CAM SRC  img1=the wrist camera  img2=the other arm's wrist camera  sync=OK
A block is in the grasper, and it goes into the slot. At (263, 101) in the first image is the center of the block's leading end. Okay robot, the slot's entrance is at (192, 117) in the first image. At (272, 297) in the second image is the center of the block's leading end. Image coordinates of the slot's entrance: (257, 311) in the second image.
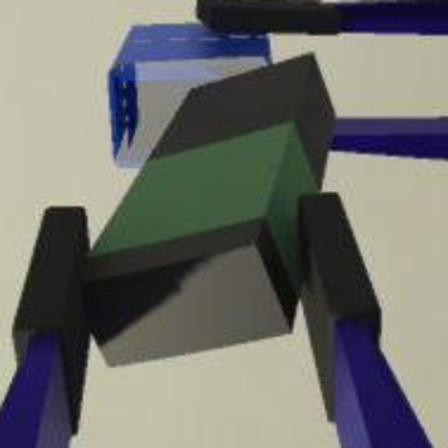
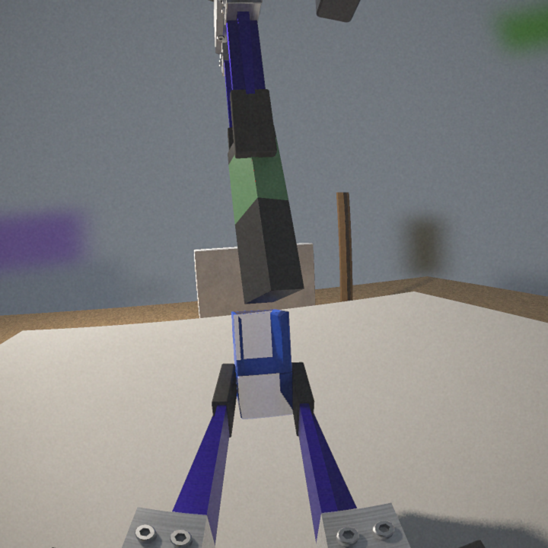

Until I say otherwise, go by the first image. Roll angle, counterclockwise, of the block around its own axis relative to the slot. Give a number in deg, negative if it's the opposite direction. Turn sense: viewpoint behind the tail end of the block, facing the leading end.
18

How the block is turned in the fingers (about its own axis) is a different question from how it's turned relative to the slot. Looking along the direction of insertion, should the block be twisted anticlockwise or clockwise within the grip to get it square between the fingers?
clockwise

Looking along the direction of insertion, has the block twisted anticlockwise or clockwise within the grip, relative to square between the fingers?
anticlockwise

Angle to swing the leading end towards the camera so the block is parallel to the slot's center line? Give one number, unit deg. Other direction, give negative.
-4

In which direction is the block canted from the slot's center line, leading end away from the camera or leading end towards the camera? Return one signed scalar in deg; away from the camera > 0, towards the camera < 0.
-4

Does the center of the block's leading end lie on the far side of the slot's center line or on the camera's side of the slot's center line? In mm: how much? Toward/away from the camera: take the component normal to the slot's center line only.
6.2 mm to the camera's side

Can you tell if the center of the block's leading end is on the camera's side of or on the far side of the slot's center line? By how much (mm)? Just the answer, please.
6.2 mm to the camera's side
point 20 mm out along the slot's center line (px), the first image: (187, 149)
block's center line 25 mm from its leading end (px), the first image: (244, 149)
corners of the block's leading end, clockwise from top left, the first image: (191, 88), (313, 51), (336, 113), (214, 148)
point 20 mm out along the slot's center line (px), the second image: (254, 267)
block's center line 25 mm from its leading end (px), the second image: (264, 239)
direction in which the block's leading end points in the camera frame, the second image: [0.14, 0.96, -0.24]
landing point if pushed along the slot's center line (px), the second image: (273, 312)
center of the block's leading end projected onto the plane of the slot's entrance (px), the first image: (262, 92)
